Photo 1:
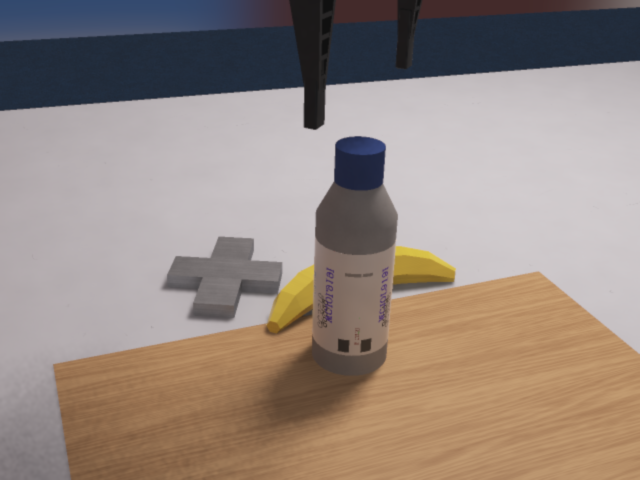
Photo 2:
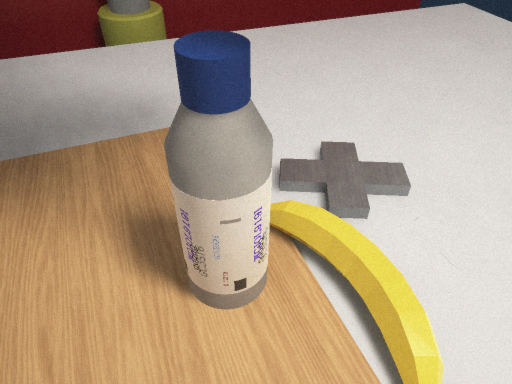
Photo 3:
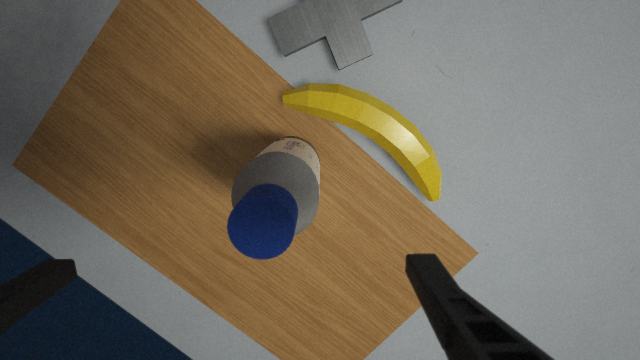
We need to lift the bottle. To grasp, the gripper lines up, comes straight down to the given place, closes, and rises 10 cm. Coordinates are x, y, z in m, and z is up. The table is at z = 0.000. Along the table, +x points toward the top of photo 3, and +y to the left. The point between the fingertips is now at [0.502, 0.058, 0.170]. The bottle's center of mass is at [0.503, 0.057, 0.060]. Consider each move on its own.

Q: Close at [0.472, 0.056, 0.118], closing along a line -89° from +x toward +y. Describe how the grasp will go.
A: The fingers miss it, and close on air.

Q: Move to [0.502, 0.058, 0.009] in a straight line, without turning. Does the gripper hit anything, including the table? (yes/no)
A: yes

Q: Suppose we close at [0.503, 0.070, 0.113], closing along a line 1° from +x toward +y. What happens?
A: It slips out as the fingers close.

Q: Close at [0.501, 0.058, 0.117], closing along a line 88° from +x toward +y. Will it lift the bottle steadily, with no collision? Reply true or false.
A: true

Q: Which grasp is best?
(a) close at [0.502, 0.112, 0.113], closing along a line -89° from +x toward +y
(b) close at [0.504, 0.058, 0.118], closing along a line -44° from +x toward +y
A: (b)

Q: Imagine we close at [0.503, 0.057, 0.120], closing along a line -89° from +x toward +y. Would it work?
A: Yes

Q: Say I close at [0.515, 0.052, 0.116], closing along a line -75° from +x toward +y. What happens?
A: It slips out as the fingers close.

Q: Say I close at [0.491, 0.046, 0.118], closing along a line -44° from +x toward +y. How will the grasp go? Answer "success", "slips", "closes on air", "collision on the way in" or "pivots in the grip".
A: slips

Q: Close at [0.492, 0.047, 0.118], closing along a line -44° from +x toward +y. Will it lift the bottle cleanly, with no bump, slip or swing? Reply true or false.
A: false
